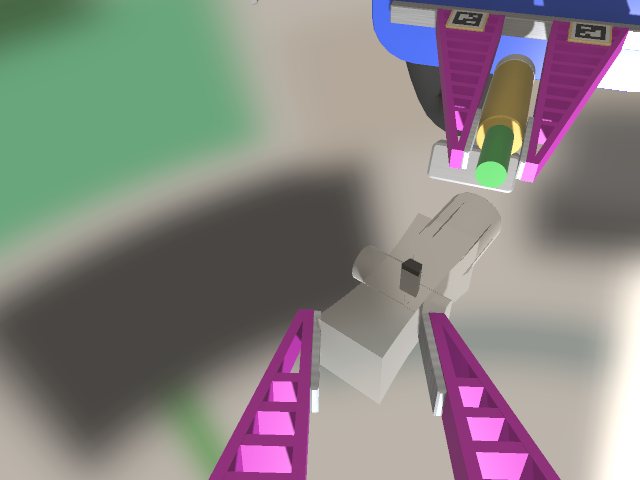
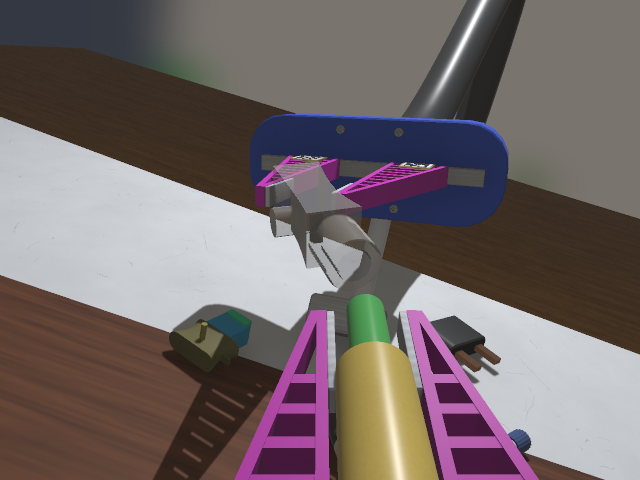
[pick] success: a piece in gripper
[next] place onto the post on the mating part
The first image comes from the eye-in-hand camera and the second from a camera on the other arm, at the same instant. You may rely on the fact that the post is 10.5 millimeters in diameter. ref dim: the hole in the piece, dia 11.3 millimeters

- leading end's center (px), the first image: (474, 216)
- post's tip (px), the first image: (490, 174)
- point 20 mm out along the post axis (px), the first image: (482, 208)
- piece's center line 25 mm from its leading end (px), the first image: (434, 263)
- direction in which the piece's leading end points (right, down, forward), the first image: [0.63, -0.56, 0.54]
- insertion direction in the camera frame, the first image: [0.35, -0.62, 0.70]
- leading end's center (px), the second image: (354, 265)
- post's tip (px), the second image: (365, 310)
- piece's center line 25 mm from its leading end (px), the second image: (328, 231)
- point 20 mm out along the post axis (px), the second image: (360, 276)
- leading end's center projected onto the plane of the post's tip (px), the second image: (358, 300)
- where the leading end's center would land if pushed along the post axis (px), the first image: (483, 181)
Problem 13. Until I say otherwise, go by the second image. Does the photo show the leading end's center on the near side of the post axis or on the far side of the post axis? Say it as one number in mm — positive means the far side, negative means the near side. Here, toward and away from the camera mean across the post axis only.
-3.5
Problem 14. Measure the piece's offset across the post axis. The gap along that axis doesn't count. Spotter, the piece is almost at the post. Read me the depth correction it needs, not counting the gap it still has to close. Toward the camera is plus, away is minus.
-3.5 mm
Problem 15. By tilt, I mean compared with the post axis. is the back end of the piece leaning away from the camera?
no
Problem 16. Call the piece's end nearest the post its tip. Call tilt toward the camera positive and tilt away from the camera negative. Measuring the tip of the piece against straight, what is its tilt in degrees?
-6.6°
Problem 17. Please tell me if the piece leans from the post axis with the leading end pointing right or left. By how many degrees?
17.6 deg right
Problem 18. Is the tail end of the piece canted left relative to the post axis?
yes
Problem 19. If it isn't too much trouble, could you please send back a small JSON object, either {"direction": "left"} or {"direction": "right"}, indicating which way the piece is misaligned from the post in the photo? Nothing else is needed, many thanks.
{"direction": "left"}
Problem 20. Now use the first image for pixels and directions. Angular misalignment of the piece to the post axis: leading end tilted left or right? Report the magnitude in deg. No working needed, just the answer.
18.3 deg right
